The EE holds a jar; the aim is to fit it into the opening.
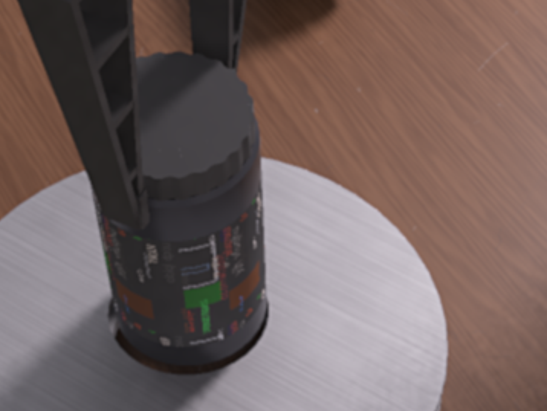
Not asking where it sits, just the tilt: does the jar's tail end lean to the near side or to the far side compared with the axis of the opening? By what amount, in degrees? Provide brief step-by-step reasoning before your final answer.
If it were straight, the jar would be seen about 39° from end-on
It's seen about 35° from end-on
Its tail end leans 39 - 35 = 4° to the near side, so its leading end points to the far side
So: Near side, 4°
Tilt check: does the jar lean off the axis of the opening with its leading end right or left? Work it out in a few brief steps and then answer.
Leading end at (191, 304)
50 mm back along its center line: (182, 231)
If it were straight, that would be at (186, 223)
The difference has a component of 4.7 px left
At about 2.55 px/mm, that's 4.7 / 2.55 = 1.8 mm
Its tail end leans asin(1.8 / 50) = 2° that way, so its leading end points right
So: Right
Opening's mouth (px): (188, 310)
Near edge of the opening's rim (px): (191, 374)
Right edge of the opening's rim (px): (268, 306)
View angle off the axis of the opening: 39°
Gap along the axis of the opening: 3.8 mm
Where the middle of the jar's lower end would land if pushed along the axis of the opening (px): (191, 309)
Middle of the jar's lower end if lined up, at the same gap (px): (188, 304)
